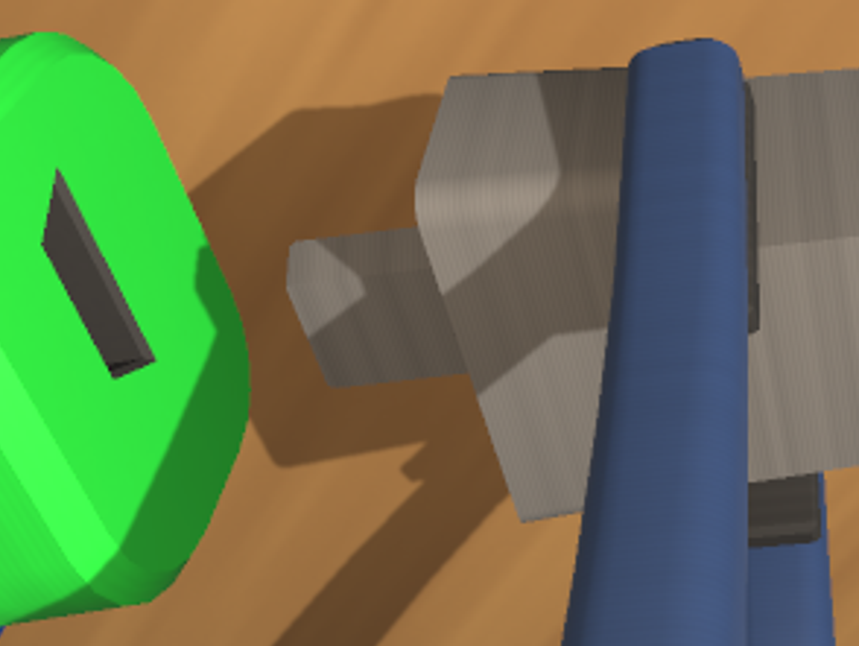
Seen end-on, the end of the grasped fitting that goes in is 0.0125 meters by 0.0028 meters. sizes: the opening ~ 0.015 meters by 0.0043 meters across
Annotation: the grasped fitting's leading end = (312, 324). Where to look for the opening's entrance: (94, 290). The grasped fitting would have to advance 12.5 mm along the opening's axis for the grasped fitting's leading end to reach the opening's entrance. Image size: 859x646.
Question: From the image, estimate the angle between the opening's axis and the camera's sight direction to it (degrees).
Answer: 60°
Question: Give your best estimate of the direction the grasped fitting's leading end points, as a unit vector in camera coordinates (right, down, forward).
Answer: [-0.99, 0.12, 0.07]
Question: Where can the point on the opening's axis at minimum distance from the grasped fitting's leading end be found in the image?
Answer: (273, 258)
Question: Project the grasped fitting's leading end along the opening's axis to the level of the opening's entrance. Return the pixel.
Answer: (140, 354)
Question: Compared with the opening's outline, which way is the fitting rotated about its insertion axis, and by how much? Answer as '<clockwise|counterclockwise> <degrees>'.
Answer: counterclockwise 4
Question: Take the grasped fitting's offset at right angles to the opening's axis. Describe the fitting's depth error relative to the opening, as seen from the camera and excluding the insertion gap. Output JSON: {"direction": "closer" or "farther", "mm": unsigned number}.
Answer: {"direction": "farther", "mm": 4.6}
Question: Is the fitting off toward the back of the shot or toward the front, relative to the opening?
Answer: Toward the back
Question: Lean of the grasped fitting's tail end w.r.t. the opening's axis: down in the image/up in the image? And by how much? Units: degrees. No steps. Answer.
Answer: down, 3°
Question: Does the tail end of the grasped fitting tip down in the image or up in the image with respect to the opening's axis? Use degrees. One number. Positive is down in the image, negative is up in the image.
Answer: 3
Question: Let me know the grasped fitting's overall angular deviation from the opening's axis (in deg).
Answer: 3°
